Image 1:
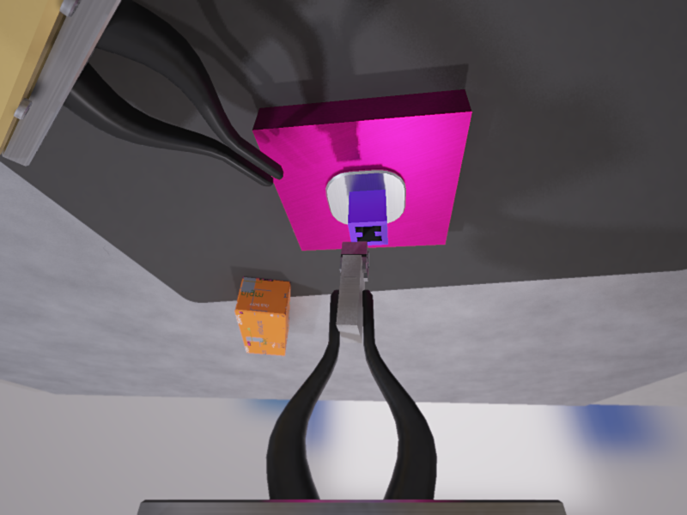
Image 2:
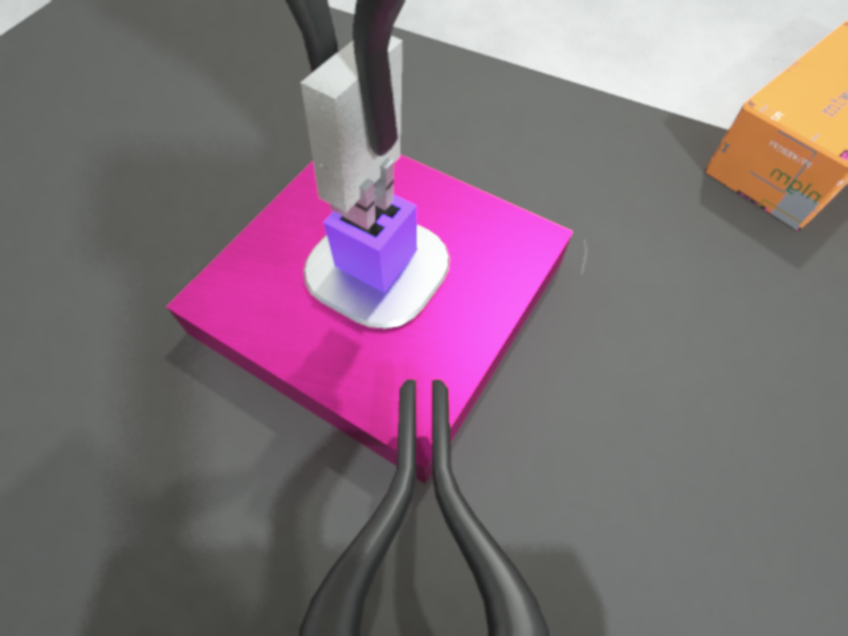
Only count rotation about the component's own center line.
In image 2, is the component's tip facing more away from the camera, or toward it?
away
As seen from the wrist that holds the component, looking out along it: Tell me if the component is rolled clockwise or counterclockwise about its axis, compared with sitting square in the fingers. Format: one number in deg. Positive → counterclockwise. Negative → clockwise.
6
